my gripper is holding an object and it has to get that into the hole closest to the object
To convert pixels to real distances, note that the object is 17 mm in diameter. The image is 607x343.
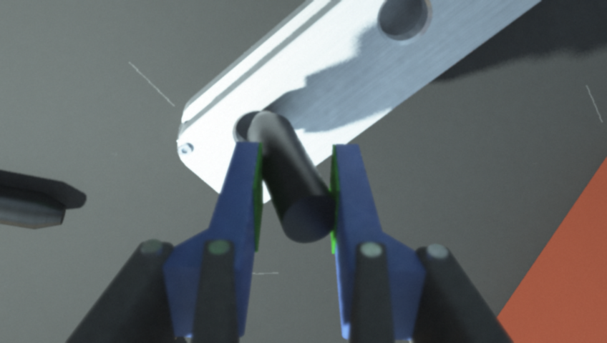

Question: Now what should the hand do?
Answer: Tilt the object's back end 9° left, pivoting on its leading end. Move the object 3 mm left and 6 mm farther from the camera. Then slide it straight in.
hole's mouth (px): x=258, y=132
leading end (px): x=264, y=122
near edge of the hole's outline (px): x=255, y=112
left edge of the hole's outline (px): x=235, y=134
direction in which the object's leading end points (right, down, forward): [-0.28, -0.53, 0.80]
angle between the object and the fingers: 16°
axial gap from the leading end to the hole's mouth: 3 mm
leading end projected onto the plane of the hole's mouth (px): x=263, y=119
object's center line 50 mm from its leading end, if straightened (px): x=273, y=200
